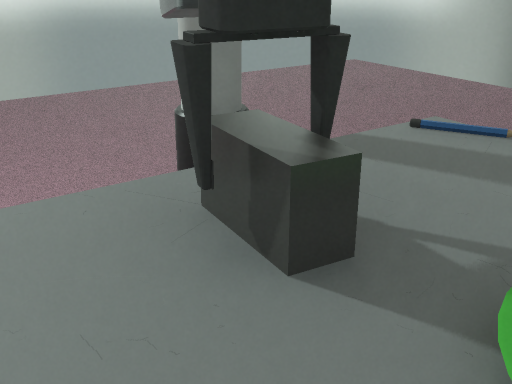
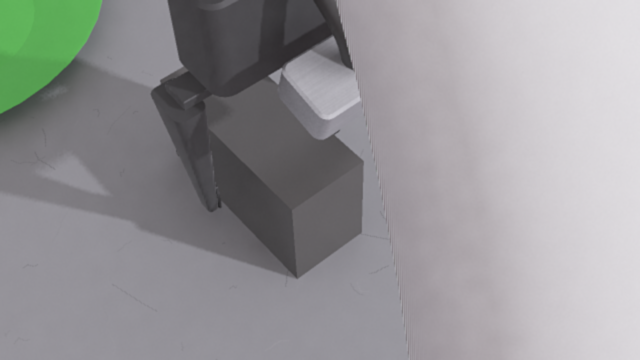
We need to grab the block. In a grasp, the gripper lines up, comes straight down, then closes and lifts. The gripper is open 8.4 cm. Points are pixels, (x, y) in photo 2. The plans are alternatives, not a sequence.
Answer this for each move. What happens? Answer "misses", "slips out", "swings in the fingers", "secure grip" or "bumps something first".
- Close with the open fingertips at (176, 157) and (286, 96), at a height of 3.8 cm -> secure grip
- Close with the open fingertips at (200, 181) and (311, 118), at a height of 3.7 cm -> secure grip
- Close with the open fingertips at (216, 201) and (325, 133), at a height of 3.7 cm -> secure grip
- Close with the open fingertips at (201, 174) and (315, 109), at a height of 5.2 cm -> secure grip
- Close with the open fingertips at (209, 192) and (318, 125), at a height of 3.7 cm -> secure grip
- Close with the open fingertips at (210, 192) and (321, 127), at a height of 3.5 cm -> secure grip
